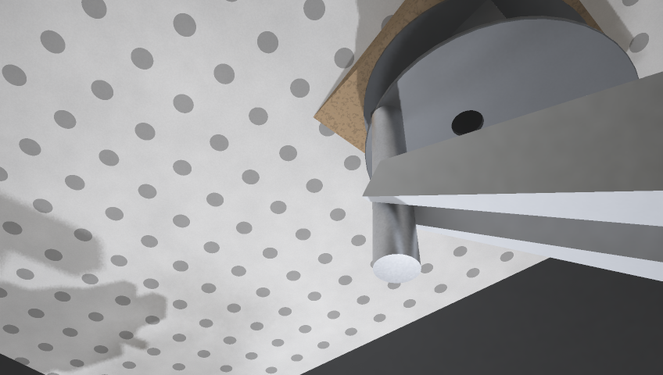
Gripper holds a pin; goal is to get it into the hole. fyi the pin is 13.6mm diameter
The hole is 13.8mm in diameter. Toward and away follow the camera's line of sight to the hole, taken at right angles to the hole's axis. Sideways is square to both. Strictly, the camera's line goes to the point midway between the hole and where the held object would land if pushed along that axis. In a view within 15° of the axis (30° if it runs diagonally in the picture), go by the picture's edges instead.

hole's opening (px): [467, 123]
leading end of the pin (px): [387, 119]
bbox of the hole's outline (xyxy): [451, 110, 483, 136]
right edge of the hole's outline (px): [483, 119]
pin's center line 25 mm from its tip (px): [389, 152]
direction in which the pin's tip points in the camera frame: [0.08, -0.67, 0.74]
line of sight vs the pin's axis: 31 degrees
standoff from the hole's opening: 0 mm
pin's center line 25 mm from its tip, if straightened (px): [391, 153]
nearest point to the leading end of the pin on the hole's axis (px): [467, 124]
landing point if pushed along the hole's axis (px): [387, 118]

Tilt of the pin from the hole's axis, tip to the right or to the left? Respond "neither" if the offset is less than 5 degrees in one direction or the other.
neither

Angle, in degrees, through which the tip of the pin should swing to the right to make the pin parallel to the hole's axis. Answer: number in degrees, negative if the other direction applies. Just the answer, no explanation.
-1

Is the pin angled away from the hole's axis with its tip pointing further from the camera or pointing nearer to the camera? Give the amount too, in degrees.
2 degrees further

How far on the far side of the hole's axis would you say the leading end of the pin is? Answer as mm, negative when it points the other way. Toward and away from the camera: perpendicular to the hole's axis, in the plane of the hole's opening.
-15

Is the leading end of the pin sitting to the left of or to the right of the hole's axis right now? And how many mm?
33 mm left

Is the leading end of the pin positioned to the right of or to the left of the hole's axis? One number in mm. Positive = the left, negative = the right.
33
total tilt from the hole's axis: 2 degrees
